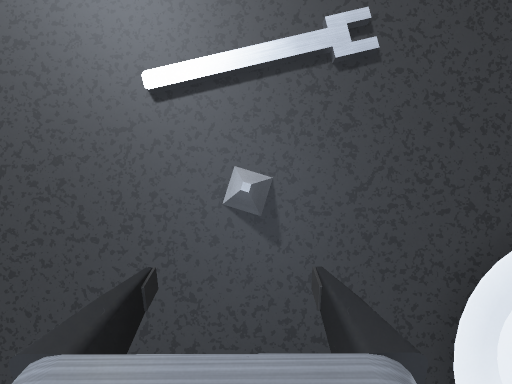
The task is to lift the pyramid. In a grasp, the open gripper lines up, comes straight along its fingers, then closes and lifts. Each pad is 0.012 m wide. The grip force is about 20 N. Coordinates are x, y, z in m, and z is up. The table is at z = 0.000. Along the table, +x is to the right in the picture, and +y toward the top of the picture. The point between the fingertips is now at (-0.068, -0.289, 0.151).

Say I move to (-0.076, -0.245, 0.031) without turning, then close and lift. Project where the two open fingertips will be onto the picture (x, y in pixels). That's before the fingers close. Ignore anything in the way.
(194, 195) and (276, 194)

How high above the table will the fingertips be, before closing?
0.031 m

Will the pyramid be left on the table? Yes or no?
No
